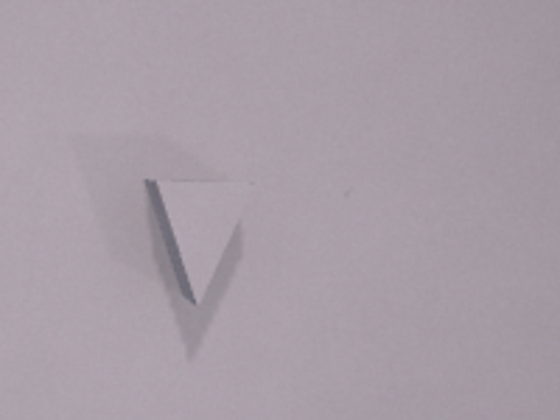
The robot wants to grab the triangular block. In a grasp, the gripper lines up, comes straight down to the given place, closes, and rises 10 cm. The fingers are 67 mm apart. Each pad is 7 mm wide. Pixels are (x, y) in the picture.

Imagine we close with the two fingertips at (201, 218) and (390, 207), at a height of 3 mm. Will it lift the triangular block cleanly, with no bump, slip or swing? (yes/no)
no
